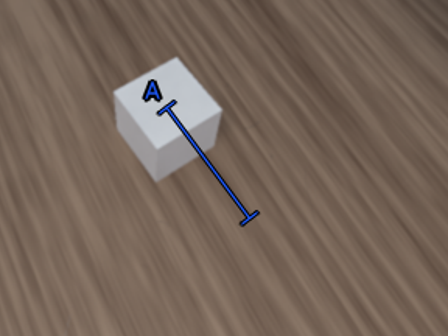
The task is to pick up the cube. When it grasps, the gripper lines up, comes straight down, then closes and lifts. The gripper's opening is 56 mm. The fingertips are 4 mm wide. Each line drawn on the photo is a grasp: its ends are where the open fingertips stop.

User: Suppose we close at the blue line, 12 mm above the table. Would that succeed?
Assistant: No.
